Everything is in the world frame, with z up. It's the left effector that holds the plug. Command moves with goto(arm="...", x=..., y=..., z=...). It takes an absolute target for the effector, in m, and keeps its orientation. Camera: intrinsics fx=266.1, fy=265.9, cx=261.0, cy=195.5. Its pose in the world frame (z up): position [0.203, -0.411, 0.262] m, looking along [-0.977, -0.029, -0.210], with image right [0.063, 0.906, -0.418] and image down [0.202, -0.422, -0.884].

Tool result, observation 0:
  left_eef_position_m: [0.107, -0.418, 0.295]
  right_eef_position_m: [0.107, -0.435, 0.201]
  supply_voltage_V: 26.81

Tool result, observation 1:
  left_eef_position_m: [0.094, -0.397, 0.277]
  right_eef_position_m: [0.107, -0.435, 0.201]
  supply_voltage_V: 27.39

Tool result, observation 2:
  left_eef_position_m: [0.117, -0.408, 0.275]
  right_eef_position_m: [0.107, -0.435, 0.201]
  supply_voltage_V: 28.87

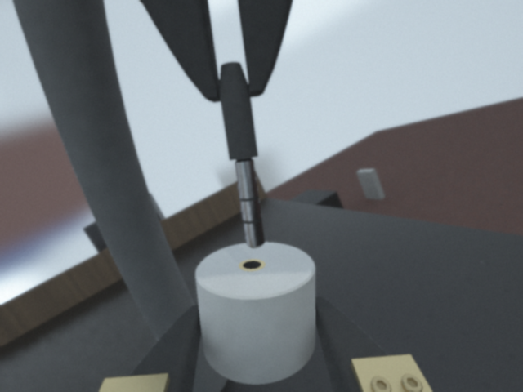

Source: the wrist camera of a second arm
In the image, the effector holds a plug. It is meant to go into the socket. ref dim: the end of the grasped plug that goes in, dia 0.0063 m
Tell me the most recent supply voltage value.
28.87 V
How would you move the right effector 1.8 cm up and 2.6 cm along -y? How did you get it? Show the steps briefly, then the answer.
Now at [0.107, -0.435, 0.201]
Move by [0.000, -0.026, 0.018]
x: 0.107 + 0.000 = 0.107
y: -0.435 - 0.026 = -0.461
z: 0.201 + 0.018 = 0.219
Answer: goto(arm="right", x=0.107, y=-0.461, z=0.219)
